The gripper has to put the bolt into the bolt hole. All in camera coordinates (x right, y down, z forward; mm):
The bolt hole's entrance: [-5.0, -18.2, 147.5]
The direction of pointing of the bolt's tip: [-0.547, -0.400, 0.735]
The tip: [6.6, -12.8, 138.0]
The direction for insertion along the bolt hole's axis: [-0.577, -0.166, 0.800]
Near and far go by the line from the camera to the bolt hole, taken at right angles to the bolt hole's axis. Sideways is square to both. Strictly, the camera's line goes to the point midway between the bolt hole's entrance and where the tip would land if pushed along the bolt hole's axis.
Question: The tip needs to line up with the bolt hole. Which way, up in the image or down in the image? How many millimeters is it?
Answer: 2.7 mm up

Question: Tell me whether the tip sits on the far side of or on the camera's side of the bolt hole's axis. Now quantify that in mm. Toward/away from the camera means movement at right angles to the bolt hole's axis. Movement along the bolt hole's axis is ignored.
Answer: 4.0 mm to the far side

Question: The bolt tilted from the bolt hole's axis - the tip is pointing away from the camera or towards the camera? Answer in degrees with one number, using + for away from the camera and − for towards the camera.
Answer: -1

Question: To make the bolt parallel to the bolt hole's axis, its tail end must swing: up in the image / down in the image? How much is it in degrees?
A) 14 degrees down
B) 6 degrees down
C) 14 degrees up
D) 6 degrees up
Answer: C
